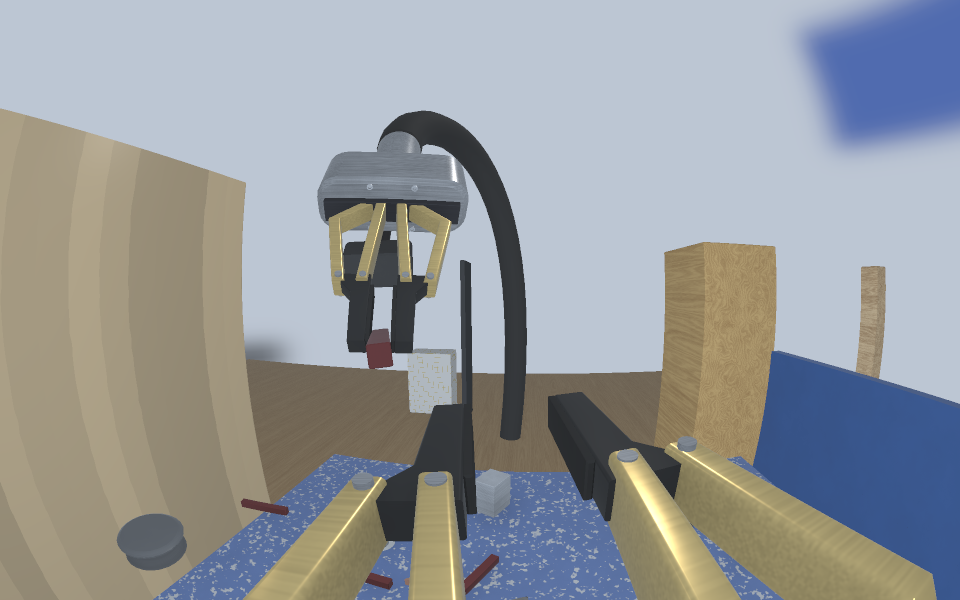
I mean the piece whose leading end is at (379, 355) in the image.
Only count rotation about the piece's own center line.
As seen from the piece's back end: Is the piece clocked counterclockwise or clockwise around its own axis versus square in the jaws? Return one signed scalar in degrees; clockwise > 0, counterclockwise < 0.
7.9
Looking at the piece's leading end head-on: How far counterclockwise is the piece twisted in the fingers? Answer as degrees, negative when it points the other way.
7.9
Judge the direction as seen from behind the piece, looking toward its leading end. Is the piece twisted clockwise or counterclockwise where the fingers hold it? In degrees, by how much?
Clockwise, 7.9°
